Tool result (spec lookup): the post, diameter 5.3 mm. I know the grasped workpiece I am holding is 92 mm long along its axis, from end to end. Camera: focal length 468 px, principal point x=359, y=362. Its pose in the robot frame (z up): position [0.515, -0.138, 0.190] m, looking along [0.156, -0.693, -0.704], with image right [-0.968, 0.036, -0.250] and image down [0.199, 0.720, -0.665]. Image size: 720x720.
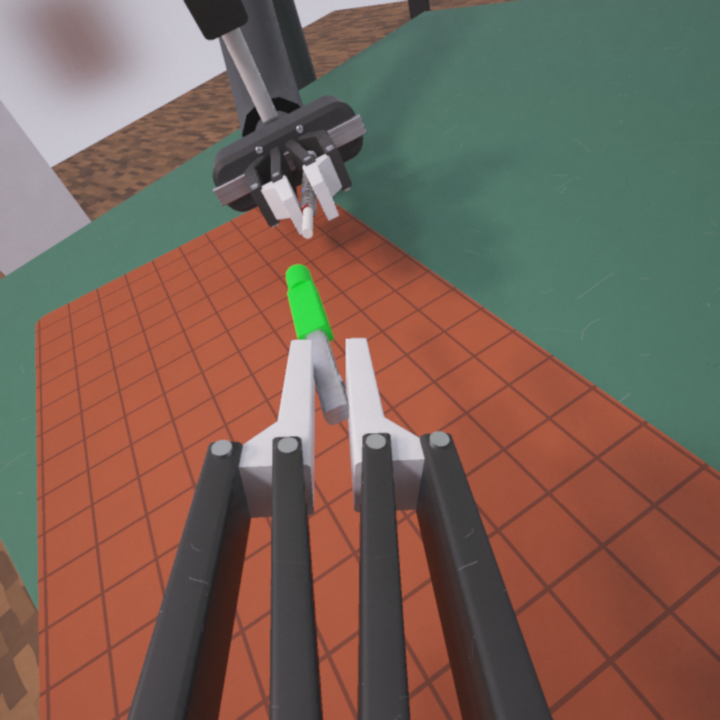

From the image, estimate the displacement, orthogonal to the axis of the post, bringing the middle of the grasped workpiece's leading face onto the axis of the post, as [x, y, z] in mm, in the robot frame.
[-3.6, -0.3, 0.2]
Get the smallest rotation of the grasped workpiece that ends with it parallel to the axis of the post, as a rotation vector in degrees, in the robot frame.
[0, 1, -10]
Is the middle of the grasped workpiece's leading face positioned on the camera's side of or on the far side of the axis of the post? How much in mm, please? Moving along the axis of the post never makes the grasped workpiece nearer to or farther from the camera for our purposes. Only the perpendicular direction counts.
Far side, 1.6 mm
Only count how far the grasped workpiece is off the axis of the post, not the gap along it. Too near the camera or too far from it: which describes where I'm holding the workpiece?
Too far from it.
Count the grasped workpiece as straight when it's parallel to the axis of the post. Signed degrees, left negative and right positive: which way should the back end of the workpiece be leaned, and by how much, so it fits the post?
-8.8°
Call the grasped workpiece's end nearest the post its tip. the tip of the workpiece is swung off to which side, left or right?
left
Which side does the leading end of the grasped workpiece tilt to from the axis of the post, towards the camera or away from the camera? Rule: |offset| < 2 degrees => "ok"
Away
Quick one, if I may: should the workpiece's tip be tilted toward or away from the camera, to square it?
Toward
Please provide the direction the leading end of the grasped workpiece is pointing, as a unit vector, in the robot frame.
[0.23, -0.97, -0.12]
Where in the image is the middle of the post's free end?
x=307, y=233
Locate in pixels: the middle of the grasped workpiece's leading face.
x=298, y=275
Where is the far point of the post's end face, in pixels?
x=307, y=238
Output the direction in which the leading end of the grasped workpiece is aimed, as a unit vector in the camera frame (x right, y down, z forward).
[-0.23, -0.57, 0.79]
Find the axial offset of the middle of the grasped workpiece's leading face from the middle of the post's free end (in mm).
42.0 mm
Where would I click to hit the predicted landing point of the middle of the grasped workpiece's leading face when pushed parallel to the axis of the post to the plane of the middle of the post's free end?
x=300, y=235
